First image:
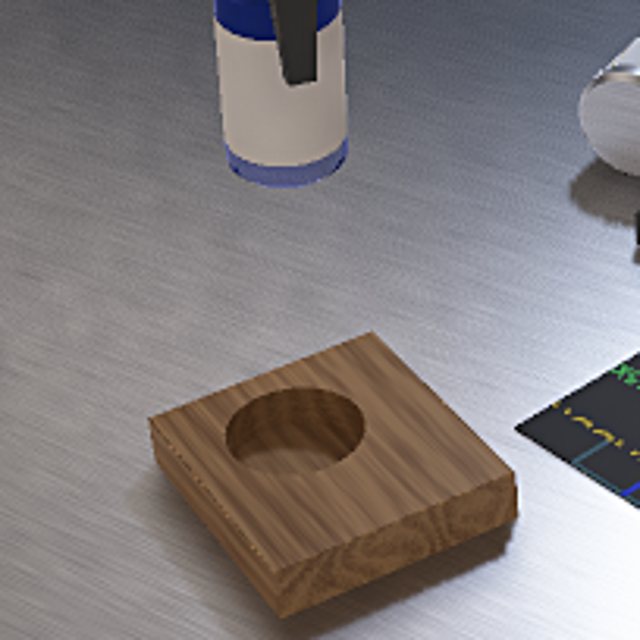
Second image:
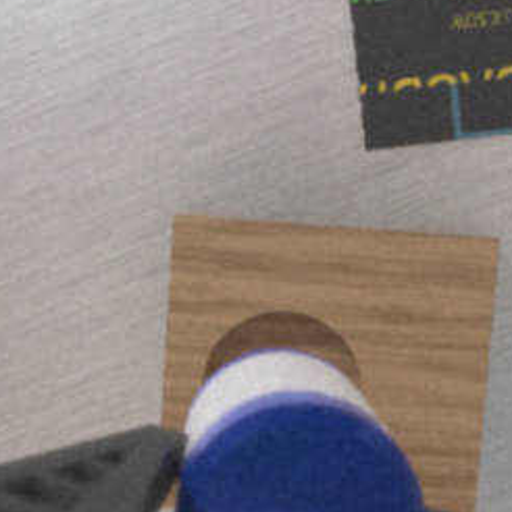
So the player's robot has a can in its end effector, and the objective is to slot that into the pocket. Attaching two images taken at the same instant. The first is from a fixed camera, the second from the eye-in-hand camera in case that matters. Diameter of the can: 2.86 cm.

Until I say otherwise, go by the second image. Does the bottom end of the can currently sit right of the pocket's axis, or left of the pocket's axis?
right

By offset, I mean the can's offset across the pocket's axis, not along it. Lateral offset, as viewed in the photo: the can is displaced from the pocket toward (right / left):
Right

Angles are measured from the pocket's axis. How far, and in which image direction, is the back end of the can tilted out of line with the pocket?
5.5° to the right

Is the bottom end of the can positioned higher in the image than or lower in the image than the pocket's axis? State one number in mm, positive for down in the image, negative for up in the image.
-5.6

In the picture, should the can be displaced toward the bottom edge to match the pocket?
Yes
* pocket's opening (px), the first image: [295, 430]
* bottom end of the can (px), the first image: [287, 157]
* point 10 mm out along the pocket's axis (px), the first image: [291, 398]
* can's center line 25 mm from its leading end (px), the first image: [281, 68]
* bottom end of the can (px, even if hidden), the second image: [277, 437]
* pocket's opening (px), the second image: [281, 390]
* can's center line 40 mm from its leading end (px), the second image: [294, 504]
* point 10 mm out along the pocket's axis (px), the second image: [279, 397]
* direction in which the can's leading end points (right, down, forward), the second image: [-0.07, -0.11, 0.99]
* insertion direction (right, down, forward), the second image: [0.02, -0.11, 0.99]
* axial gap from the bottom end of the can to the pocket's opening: 80.0 mm
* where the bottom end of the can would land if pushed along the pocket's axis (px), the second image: [294, 365]
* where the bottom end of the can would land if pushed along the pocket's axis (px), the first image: [319, 426]

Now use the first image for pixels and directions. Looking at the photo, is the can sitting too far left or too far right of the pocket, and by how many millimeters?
Too far right, 6.3 mm
